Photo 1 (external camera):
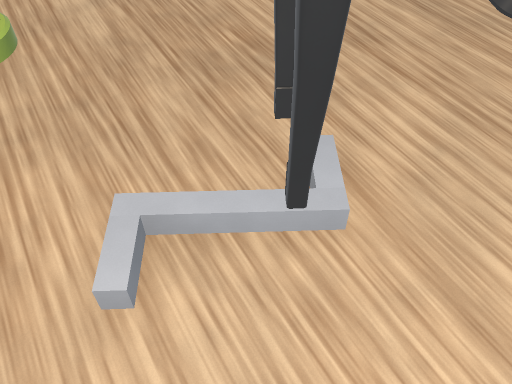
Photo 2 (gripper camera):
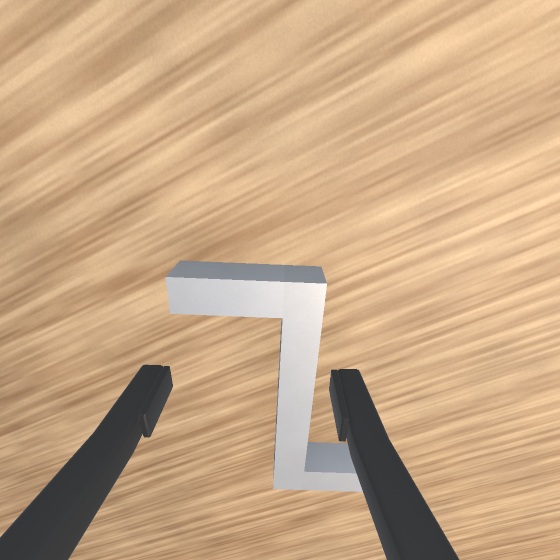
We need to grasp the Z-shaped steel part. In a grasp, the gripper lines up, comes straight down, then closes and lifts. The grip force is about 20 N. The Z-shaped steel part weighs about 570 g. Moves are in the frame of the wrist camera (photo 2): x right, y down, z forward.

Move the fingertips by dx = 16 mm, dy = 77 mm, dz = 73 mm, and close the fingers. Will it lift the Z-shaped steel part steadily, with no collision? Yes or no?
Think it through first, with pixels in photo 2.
Open fingertips: (238, 458) and (335, 460)
Their height above the table: 2 mm
Way in: a finger hits the Z-shaped steel part at (340, 491).
Answer: No

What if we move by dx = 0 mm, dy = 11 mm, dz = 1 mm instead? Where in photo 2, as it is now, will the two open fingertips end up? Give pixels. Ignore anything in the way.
(172, 403) and (329, 407)

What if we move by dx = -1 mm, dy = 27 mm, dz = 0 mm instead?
(168, 445) and (326, 448)
